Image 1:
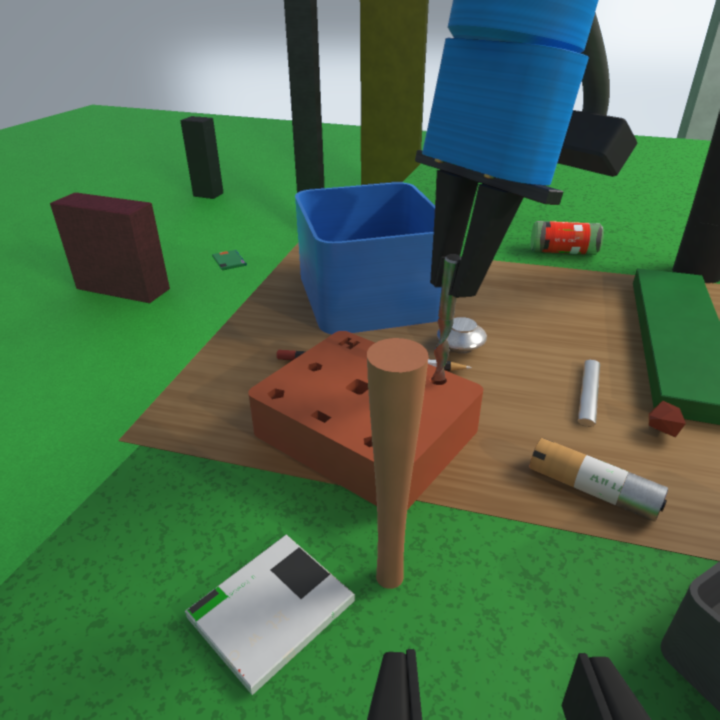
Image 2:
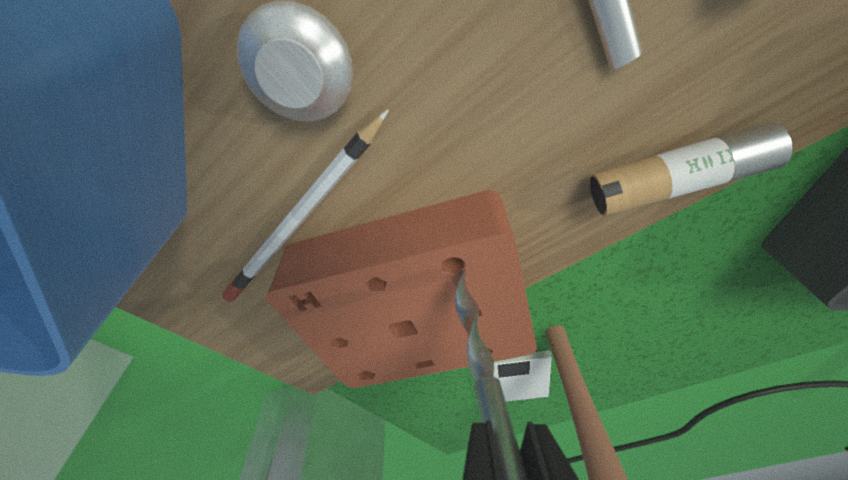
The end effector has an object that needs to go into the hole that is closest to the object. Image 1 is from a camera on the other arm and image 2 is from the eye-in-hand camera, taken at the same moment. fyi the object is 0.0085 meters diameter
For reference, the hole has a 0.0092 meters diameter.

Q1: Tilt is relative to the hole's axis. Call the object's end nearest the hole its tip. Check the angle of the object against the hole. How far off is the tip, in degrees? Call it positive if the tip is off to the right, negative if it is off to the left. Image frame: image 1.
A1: -2°

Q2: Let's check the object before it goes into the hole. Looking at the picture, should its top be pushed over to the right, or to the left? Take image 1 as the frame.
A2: Left

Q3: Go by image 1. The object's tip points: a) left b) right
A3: a

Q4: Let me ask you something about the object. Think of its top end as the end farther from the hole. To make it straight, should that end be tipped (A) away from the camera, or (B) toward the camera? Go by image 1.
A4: A

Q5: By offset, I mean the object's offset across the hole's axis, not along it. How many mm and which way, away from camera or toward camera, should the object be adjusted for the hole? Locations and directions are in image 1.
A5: 3 mm away from the camera.

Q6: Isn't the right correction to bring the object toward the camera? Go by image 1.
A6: No

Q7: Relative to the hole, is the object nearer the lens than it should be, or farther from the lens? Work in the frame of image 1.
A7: Nearer
